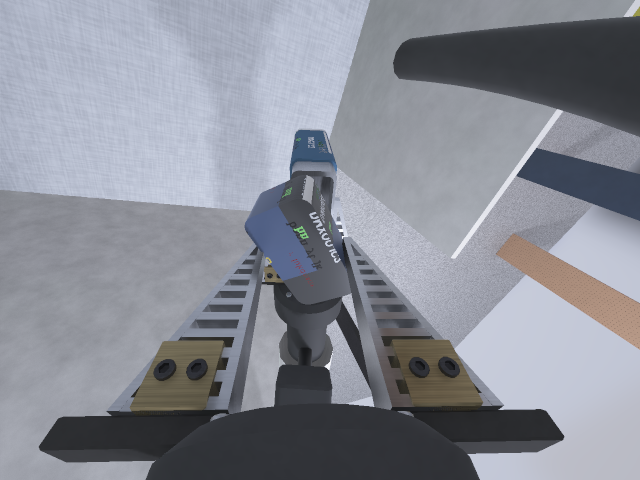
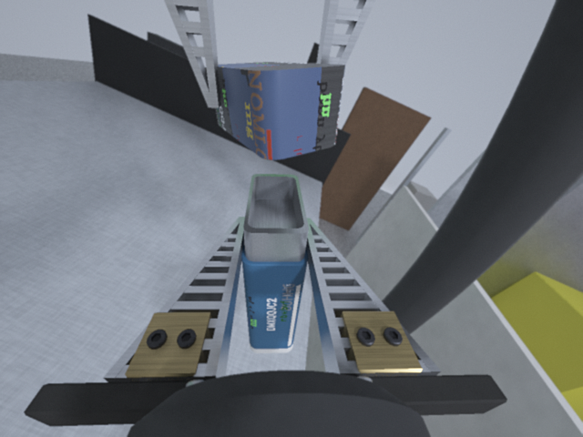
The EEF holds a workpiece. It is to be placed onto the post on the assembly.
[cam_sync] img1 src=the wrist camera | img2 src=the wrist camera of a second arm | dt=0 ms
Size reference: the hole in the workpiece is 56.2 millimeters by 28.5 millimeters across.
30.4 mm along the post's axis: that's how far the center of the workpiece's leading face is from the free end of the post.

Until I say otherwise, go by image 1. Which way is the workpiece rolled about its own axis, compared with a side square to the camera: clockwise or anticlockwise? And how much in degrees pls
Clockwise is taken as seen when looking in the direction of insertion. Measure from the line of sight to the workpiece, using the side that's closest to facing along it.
anticlockwise, 31 degrees

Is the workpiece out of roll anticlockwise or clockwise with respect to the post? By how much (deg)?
anticlockwise, 27 degrees

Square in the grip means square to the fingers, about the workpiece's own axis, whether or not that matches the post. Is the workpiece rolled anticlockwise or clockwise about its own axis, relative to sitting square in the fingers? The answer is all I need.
anticlockwise

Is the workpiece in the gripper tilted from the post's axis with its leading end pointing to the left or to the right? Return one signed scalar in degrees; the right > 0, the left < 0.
4

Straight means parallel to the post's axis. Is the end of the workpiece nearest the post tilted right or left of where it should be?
right

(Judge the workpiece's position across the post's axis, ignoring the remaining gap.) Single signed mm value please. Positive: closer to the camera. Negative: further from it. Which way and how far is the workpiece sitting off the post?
5.7

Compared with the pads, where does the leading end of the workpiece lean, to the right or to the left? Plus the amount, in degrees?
right, 5 degrees
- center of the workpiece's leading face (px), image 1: x=307, y=230
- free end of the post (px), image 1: x=312, y=211
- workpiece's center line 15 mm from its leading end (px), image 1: x=305, y=247
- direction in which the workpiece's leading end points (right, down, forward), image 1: [0.07, -0.60, 0.80]
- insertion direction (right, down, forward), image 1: [0.00, -0.59, 0.81]
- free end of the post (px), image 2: x=275, y=197
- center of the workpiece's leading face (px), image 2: x=269, y=132
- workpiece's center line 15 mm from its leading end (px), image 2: x=267, y=94
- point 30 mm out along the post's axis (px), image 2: x=277, y=137
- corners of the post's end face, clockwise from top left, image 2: x=252, y=173, x=297, y=174, x=310, y=233, x=242, y=232
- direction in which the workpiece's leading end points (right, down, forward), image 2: [0.03, 0.79, 0.61]
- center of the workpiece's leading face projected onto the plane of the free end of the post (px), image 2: x=268, y=192
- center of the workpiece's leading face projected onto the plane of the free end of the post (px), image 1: x=307, y=204

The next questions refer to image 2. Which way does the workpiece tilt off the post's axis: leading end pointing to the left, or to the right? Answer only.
right

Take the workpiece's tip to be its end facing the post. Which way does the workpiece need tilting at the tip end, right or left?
Left

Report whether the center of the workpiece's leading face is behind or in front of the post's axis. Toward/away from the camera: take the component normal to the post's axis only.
behind
